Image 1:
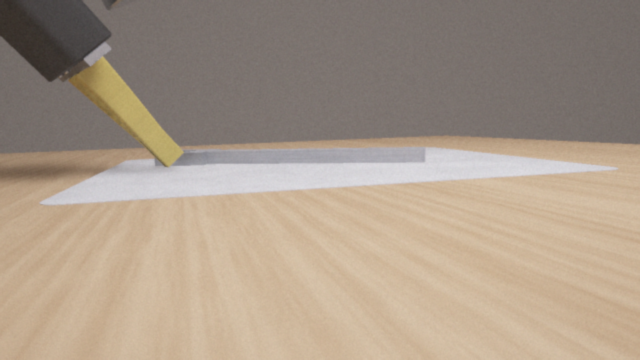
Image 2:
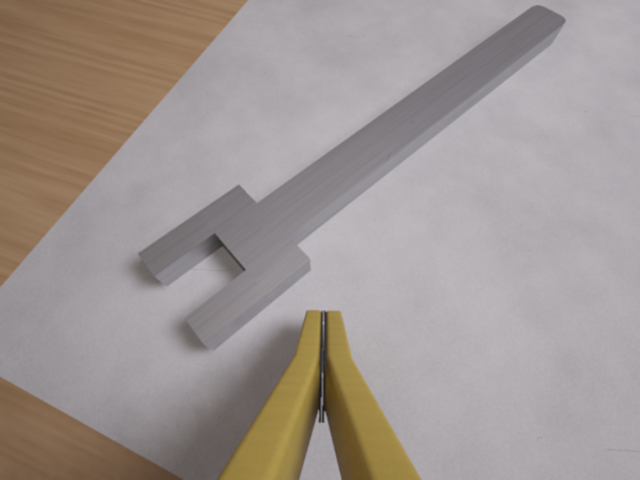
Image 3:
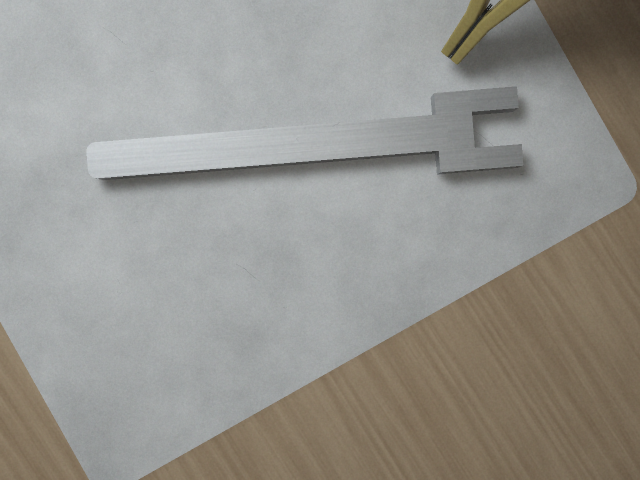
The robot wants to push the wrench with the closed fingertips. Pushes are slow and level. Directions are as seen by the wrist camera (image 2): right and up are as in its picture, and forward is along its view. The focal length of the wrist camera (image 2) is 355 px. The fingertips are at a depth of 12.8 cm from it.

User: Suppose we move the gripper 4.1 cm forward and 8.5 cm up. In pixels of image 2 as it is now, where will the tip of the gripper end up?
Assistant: (322, 133)

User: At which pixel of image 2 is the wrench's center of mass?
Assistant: (383, 144)

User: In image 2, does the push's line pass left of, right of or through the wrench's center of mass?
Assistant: Left of it

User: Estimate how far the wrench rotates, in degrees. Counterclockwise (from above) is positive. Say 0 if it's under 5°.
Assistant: -18

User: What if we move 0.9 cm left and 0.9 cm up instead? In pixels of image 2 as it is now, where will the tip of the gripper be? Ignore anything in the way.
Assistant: (297, 308)
